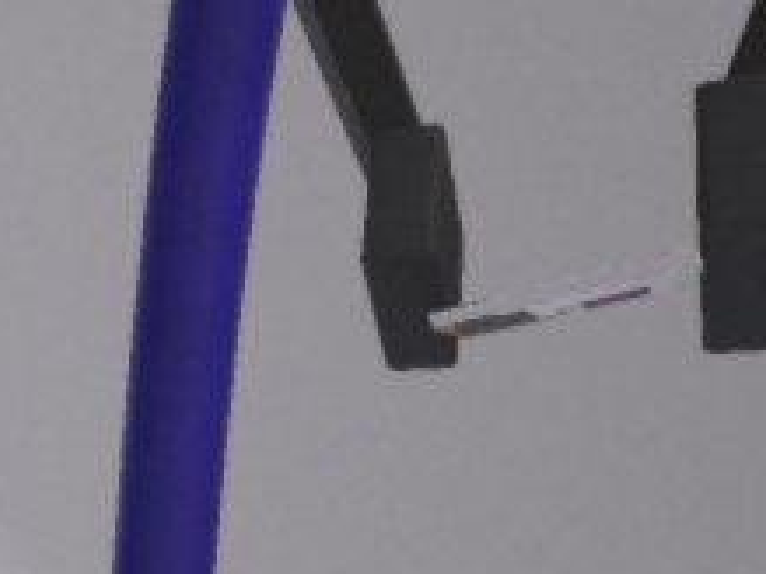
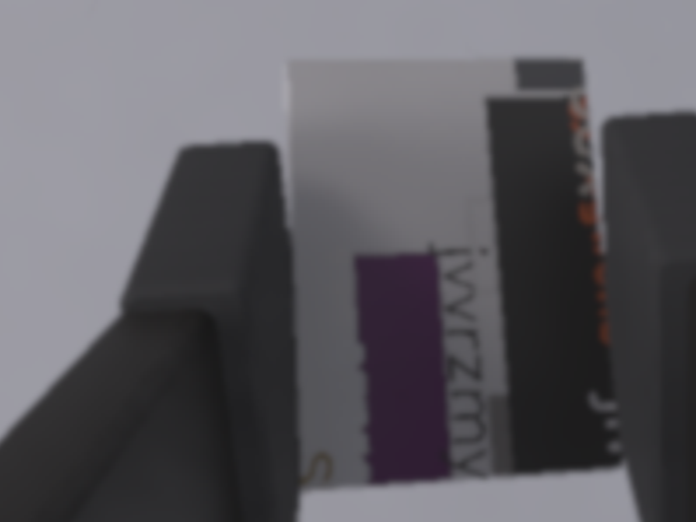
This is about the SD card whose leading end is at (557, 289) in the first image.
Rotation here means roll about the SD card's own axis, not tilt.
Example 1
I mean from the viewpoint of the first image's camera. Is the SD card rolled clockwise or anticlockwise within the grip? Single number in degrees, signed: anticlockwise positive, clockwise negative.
12
